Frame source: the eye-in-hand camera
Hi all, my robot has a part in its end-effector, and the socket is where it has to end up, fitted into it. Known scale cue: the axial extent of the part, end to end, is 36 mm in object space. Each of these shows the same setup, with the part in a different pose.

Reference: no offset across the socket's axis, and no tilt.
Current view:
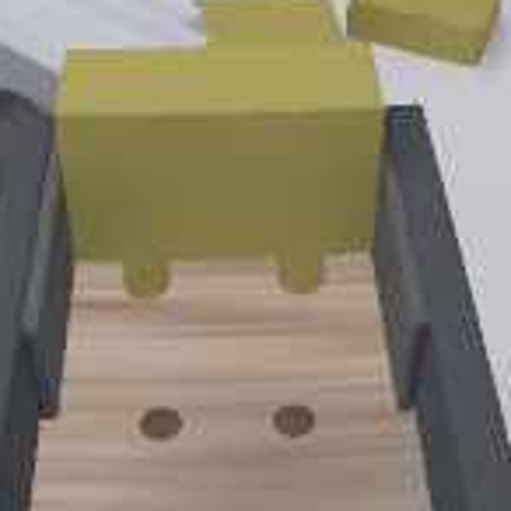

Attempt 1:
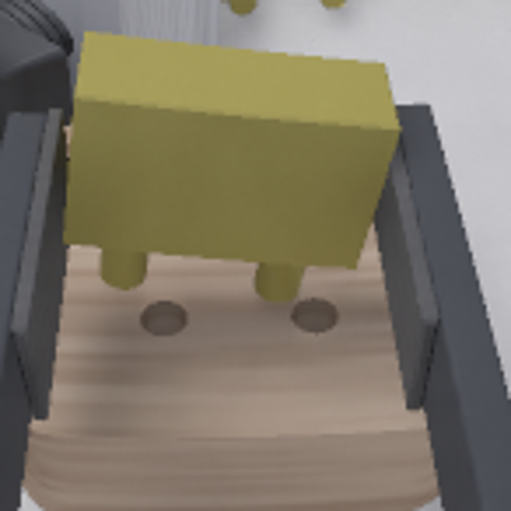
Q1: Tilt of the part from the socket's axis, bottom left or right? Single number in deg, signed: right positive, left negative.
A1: -8

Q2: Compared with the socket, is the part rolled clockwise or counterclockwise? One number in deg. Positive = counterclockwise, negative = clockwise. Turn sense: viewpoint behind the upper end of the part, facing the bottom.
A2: 0

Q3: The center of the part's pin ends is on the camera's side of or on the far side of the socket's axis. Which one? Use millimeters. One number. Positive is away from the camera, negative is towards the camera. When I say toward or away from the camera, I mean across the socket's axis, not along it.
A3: 1
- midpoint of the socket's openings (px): [239, 317]
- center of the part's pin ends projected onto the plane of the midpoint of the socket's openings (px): [200, 311]

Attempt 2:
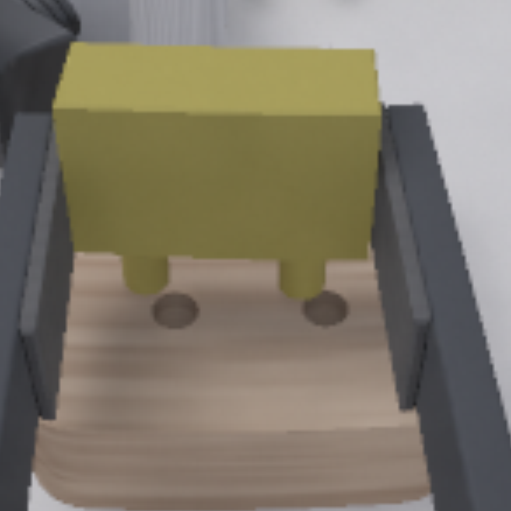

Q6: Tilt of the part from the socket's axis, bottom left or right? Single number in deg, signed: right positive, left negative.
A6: 2

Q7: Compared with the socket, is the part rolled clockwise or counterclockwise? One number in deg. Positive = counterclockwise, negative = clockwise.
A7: -4

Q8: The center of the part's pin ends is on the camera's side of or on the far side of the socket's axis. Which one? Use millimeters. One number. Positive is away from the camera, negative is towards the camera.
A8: 0
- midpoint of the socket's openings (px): [250, 310]
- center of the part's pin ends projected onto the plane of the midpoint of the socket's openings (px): [223, 310]

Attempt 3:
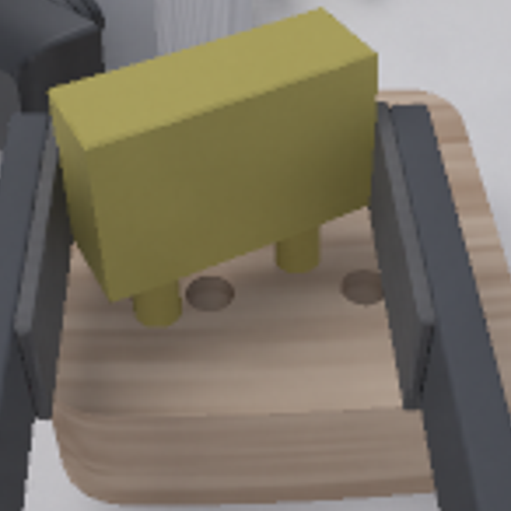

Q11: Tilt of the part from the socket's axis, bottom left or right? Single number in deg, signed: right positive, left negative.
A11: 2

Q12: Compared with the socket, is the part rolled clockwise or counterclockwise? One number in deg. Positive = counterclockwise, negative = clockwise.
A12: 25

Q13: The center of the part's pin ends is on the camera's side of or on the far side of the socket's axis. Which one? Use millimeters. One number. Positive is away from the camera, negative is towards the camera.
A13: 0
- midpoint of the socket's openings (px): [287, 291]
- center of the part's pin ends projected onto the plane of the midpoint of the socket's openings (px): [229, 289]

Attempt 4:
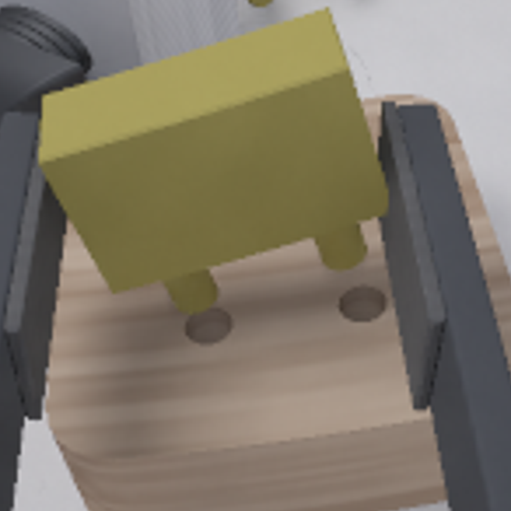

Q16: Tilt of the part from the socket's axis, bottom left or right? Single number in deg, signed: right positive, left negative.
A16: 10

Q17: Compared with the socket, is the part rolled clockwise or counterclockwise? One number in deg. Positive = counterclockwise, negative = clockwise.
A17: 2

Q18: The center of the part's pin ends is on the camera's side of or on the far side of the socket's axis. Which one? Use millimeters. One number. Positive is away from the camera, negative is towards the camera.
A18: 4
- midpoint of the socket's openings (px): [285, 315]
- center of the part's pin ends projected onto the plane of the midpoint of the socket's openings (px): [273, 293]

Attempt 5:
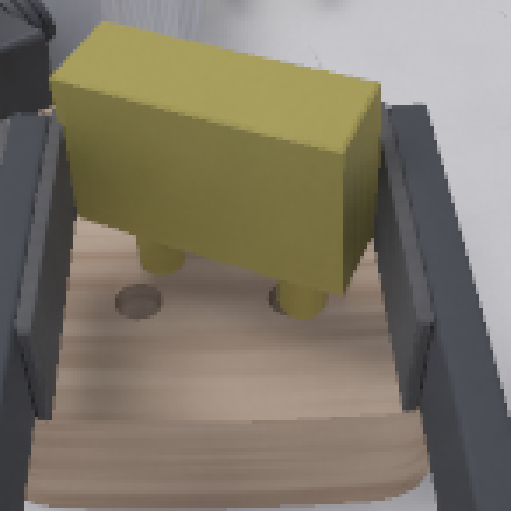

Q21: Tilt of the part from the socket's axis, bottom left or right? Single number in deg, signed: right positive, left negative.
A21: 3

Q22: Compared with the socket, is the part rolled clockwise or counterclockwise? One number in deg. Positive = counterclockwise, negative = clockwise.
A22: -26

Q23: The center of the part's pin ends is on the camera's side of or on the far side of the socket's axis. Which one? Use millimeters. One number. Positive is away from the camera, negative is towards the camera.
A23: 1
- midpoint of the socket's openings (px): [215, 300]
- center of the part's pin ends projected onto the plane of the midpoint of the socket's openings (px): [231, 292]

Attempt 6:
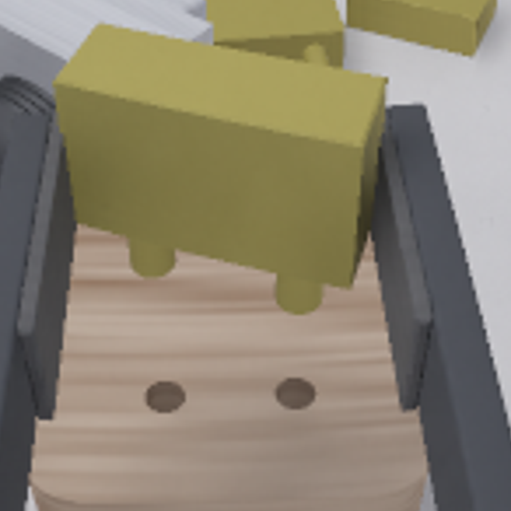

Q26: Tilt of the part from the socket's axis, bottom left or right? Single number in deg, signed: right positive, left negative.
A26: 0

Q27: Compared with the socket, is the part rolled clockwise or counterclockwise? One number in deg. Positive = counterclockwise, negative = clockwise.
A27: -20

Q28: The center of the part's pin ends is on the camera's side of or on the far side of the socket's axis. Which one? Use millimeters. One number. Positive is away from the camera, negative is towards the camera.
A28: -5
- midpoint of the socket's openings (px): [230, 395]
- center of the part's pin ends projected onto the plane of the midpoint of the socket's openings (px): [228, 421]

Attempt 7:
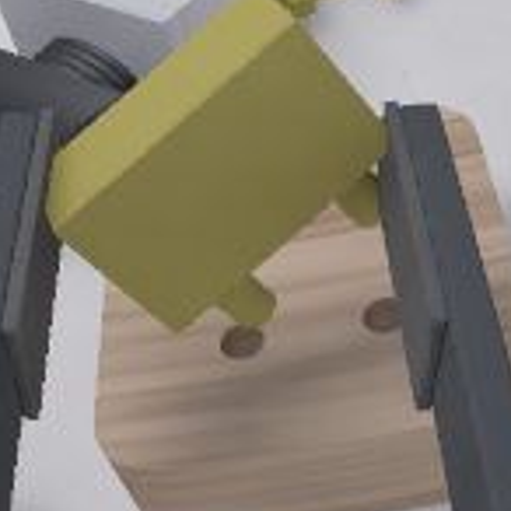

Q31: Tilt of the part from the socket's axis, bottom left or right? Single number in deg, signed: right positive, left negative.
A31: 22

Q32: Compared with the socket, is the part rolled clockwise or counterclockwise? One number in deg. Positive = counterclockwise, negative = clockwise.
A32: 22
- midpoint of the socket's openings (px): [313, 329]
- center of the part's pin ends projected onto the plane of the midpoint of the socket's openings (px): [334, 325]
